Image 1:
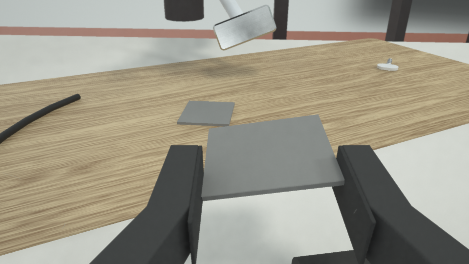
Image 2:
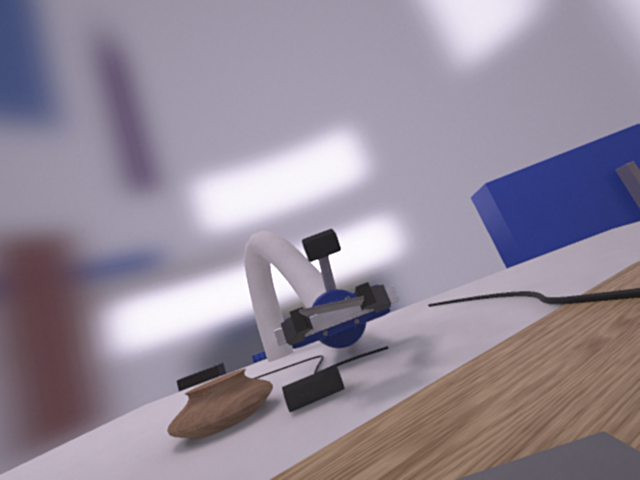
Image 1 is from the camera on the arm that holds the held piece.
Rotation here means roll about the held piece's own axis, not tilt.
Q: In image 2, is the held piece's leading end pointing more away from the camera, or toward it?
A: toward
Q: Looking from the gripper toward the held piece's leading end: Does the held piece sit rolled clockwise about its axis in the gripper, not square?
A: no
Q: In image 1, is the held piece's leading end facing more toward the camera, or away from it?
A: away
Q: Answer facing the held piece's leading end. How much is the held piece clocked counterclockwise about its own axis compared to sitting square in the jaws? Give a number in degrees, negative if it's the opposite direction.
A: -8.7
